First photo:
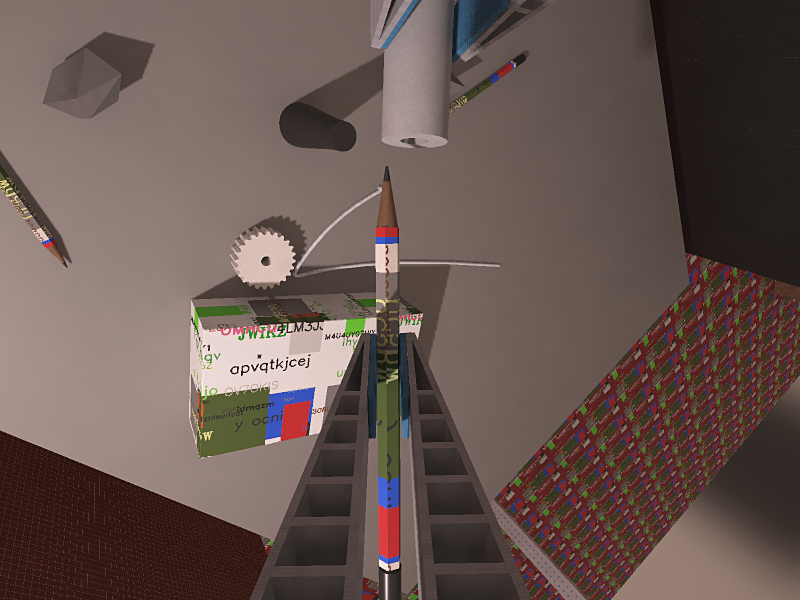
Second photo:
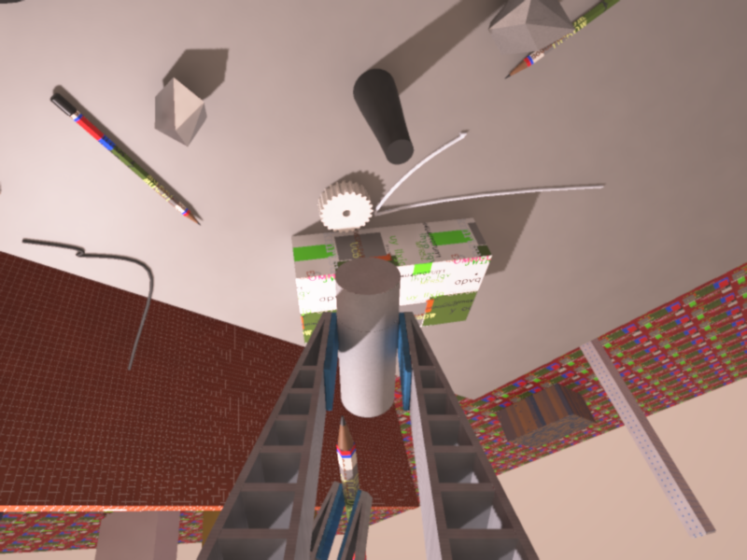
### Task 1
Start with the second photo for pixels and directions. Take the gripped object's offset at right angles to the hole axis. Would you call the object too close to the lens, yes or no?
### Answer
Yes

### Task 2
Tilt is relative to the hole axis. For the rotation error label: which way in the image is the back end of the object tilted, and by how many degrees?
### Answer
Right, 2°

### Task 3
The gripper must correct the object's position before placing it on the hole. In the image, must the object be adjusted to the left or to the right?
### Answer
To the right

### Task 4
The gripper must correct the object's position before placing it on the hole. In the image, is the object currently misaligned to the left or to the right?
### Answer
To the left

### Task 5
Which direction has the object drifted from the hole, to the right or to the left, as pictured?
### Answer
It has drifted to the left.
